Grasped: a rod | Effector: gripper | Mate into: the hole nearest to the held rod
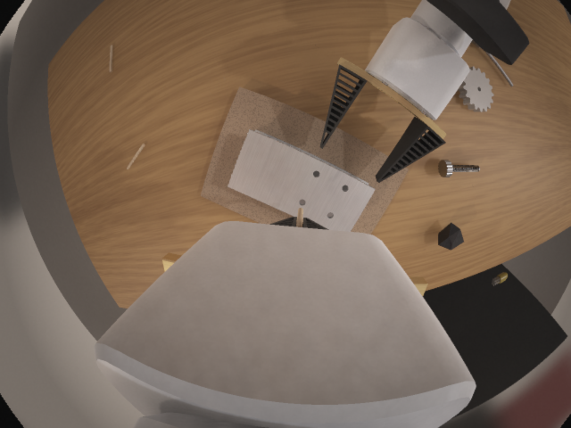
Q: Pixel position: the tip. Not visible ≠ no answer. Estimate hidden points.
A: [300, 210]

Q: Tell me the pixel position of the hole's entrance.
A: [302, 202]

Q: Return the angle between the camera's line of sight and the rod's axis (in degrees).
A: 20°

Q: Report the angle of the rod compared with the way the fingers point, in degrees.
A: 4°

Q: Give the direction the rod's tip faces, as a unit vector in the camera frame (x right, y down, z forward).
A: [0.07, -0.36, 0.93]

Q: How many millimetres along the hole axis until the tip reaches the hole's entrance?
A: Can't tell exactly at this size: probably 3 to 22 mm. A closer look would help.

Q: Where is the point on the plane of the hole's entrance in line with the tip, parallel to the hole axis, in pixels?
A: [301, 202]

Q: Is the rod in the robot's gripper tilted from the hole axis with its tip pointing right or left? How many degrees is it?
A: 0°

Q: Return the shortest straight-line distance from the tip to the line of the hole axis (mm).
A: 0.8 mm
